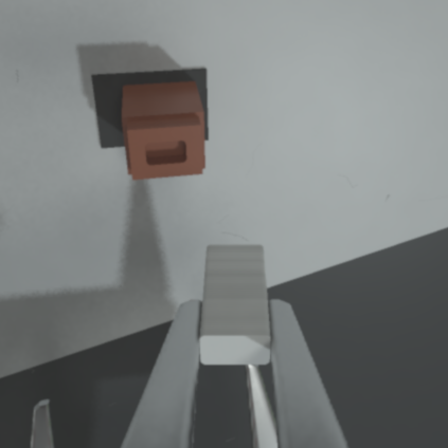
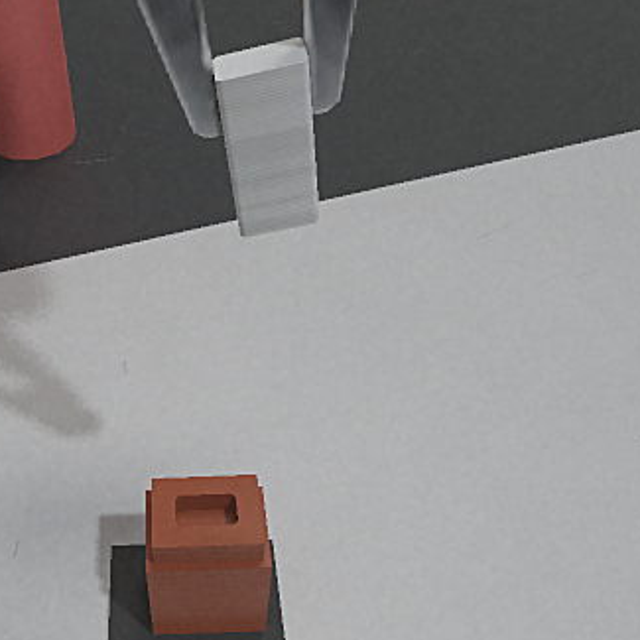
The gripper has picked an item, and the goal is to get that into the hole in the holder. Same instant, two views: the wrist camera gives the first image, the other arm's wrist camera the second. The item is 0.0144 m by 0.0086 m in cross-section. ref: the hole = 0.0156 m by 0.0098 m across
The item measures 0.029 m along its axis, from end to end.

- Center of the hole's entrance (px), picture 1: [166, 153]
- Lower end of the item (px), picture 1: [235, 257]
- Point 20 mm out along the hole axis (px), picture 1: [169, 179]
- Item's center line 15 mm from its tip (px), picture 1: [235, 300]
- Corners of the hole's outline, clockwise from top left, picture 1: [144, 143], [185, 140], [187, 162], [146, 165]
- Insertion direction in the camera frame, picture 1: [-0.17, -0.46, 0.87]
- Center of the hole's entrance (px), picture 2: [206, 509]
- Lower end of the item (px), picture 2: [277, 217]
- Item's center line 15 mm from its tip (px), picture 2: [268, 141]
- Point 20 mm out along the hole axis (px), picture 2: [205, 459]
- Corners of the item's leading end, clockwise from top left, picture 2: [237, 212], [313, 196], [320, 223], [240, 238]
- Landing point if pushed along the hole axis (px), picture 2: [258, 477]
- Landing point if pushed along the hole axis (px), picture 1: [201, 127]

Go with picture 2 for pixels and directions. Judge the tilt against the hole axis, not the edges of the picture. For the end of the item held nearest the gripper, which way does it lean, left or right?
left

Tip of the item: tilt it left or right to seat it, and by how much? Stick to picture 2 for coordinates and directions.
Left by 9°

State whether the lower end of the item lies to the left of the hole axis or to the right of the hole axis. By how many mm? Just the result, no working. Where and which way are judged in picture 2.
13 mm right

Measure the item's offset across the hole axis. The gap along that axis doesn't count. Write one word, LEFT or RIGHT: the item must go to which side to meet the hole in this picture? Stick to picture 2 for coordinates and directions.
LEFT

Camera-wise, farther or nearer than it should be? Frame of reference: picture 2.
Farther

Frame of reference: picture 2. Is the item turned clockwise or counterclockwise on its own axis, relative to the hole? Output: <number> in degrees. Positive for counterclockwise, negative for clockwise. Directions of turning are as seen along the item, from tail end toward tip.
0
